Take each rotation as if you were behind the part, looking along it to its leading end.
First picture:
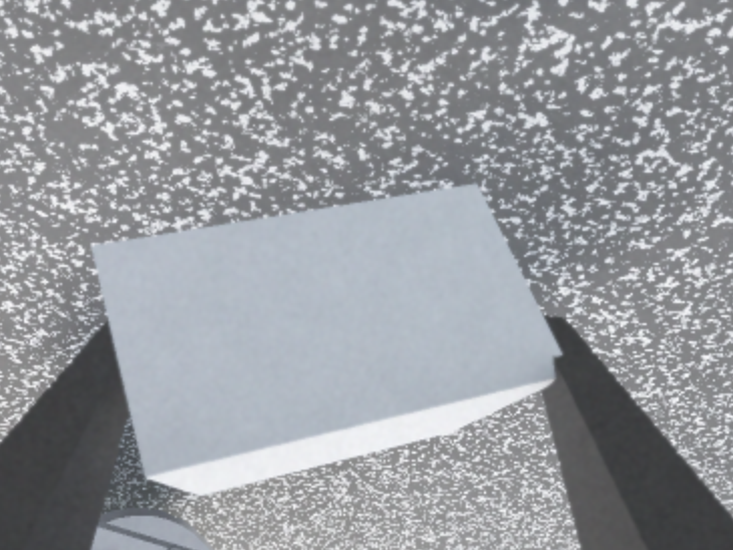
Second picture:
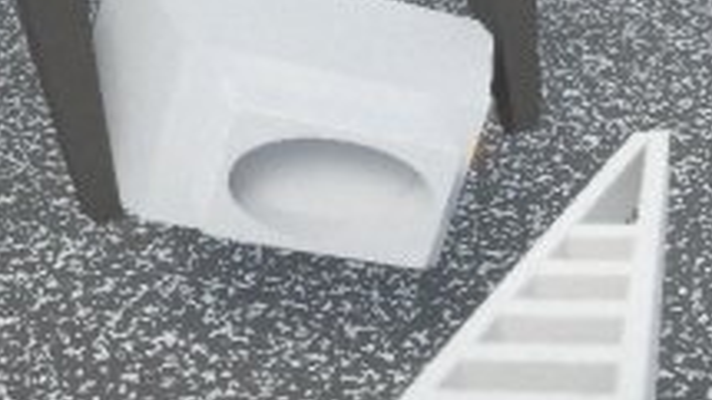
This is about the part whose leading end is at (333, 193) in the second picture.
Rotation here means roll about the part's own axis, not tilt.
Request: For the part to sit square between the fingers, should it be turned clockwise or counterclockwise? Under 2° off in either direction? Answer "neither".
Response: clockwise
